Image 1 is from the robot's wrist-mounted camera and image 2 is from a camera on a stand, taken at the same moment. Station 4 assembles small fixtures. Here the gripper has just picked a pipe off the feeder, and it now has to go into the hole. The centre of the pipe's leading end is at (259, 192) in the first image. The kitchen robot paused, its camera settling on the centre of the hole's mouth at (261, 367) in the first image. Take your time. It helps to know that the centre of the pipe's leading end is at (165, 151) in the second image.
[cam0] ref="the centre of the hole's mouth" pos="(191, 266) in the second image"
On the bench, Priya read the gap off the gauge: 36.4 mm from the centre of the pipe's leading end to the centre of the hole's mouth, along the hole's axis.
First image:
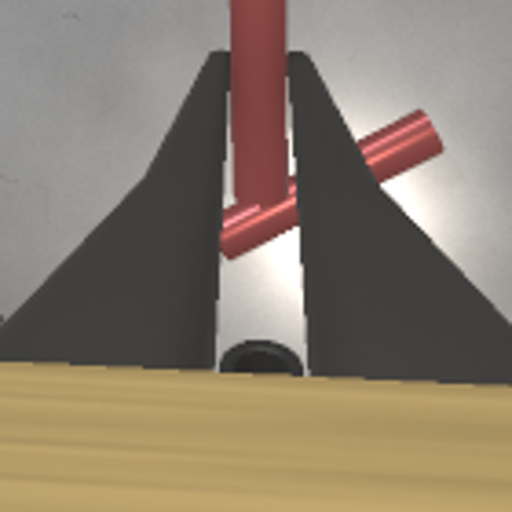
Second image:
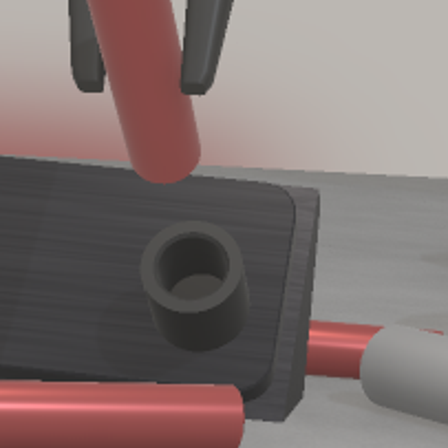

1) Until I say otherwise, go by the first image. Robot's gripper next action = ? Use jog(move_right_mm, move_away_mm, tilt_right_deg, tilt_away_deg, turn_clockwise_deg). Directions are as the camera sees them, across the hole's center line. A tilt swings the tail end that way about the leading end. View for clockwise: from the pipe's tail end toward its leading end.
jog(0.0, 0.2, 0, 0, 0)
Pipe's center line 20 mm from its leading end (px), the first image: (259, 89)
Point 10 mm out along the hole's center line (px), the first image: (261, 320)
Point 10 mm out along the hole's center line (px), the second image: (184, 237)
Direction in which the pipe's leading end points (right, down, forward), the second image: [0.00, 0.42, 0.91]
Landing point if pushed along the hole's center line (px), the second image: (191, 265)
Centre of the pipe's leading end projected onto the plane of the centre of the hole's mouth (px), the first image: (261, 368)

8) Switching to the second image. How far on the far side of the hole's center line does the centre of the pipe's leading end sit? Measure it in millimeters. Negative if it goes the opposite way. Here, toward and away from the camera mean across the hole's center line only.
0.2
